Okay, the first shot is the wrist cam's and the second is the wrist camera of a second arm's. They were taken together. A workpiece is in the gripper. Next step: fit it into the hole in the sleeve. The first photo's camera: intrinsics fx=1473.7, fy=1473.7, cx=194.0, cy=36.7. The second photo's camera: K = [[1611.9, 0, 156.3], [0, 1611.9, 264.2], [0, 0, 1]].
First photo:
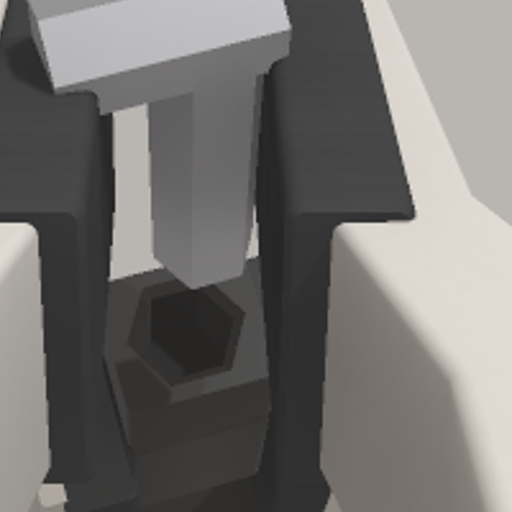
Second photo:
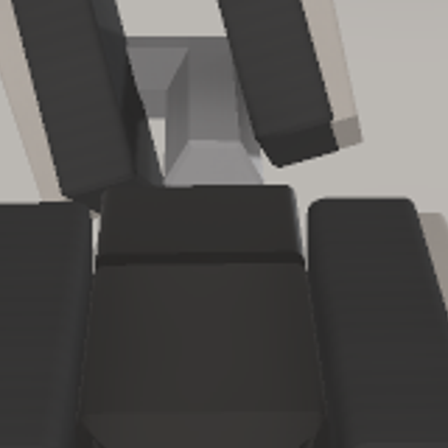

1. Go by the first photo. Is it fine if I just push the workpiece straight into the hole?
Not yet. Tilt the workpiece's rear end 3.3° toward the viewer, pivoting on its leading end. Move the workpiece 1.1 mm to the left and 1.1 mm toward the viewer. Then push it straight in.

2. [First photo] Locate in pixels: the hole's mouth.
[186, 328]

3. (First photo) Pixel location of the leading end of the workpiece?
[203, 246]

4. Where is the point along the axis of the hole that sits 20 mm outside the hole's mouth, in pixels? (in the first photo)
[190, 246]

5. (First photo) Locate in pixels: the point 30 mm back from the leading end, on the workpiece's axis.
[207, 59]

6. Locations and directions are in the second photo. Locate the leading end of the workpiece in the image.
[214, 184]

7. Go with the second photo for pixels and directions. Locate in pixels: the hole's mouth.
[199, 263]

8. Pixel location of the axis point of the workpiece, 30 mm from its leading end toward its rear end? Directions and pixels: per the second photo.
[210, 90]

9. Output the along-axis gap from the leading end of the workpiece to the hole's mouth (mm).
17.8 mm

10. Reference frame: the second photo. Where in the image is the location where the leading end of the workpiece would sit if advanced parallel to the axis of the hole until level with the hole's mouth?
[216, 269]

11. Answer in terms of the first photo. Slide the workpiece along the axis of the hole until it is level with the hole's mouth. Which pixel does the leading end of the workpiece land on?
[198, 318]
